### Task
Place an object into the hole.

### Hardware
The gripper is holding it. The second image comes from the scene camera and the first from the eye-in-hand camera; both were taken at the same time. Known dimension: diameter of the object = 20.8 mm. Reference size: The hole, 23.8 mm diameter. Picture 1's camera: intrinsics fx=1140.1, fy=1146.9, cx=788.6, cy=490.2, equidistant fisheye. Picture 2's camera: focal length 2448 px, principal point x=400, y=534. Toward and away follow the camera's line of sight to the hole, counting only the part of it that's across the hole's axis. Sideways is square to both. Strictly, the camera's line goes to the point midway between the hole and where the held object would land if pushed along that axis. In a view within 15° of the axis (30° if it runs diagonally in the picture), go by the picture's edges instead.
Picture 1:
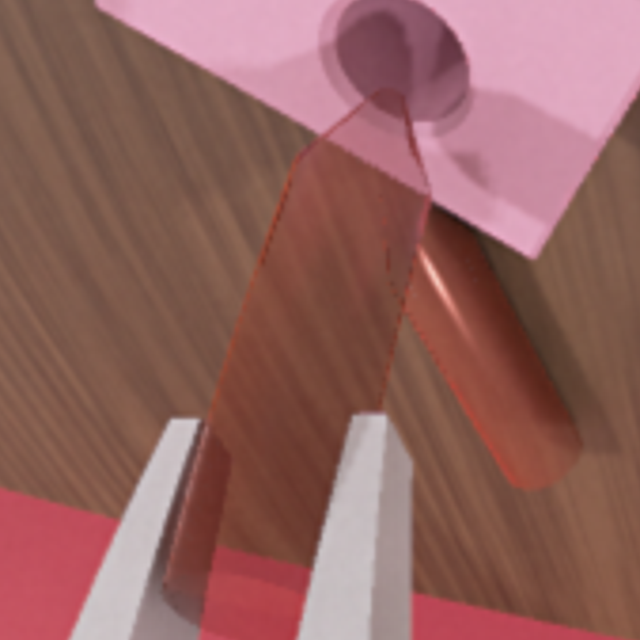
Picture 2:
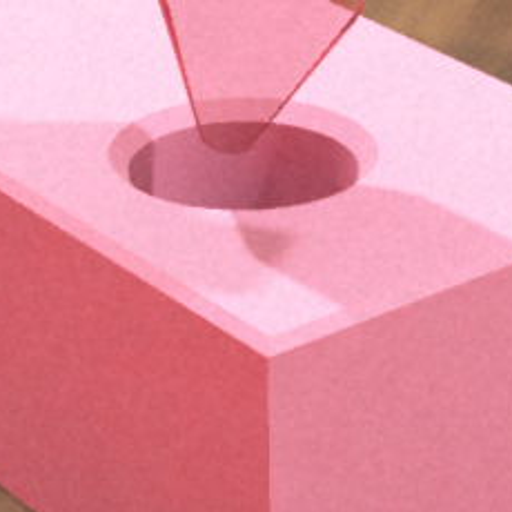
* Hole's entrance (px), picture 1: x=394, y=65
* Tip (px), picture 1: x=389, y=100
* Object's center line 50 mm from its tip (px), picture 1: x=306, y=370
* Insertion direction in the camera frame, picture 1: [0.25, -0.77, 0.58]
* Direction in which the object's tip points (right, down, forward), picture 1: [0.00, -0.87, 0.50]
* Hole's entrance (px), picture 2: x=243, y=151
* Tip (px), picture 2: x=225, y=138
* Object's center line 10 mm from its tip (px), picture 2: x=242, y=55
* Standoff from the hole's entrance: 3.2 mm
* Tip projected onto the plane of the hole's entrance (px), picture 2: x=226, y=167
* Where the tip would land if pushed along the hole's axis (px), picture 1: x=399, y=89
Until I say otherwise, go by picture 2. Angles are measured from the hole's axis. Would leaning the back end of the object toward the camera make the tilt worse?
Yes
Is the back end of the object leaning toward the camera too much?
Yes
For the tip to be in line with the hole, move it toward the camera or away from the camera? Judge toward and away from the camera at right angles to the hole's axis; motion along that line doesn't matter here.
Away
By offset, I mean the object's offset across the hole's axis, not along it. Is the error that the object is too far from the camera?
No
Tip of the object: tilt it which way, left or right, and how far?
10.3° to the right
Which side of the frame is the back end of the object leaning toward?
Right
